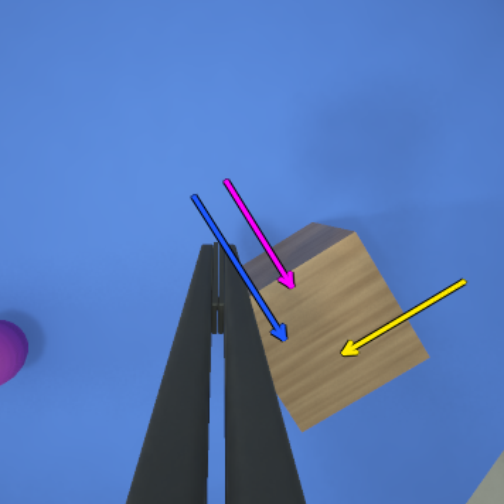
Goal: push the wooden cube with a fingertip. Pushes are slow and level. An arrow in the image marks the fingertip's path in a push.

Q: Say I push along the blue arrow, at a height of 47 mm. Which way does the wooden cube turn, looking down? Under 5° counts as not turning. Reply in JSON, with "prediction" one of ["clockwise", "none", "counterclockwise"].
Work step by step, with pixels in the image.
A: The push goes from (194, 196) to (283, 338).
In the image, it goes mostly down.
The center of mass is at (307, 310). Projected to the push's height, it's at (318, 323).
The push's line passes left of the center of mass.
Pushing down, left of the center of mass, turns it counterclockwise.
Answer: {"prediction": "counterclockwise"}
